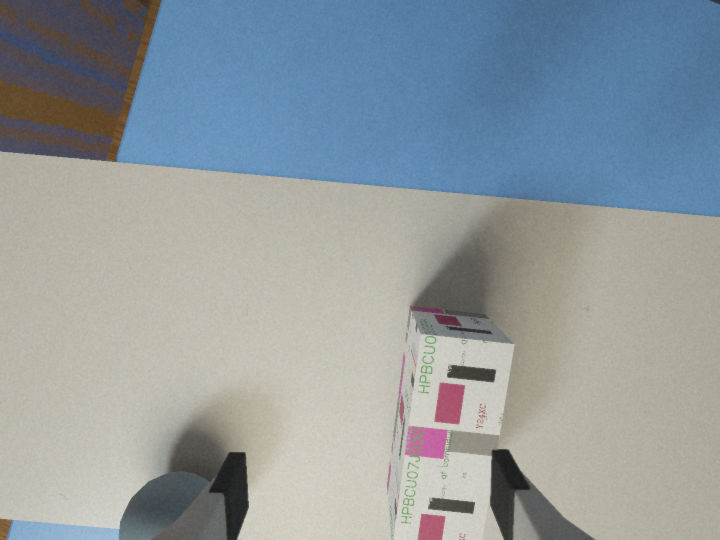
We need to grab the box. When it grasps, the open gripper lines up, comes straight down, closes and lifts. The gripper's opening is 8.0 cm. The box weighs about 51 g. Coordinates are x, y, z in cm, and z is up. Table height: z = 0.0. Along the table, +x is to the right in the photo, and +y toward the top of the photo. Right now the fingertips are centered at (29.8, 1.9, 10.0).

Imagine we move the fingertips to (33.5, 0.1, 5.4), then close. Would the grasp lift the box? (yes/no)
no

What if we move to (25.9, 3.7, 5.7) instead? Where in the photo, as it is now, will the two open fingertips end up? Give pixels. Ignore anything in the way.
(175, 378) and (369, 376)

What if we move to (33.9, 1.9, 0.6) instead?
(368, 375) and (523, 373)

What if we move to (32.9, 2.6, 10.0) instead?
(340, 462) and (585, 459)

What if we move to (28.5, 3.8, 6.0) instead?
(235, 379) and (434, 377)

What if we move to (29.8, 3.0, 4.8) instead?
(275, 387) and (461, 385)

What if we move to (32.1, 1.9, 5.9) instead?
(325, 423) and (520, 421)
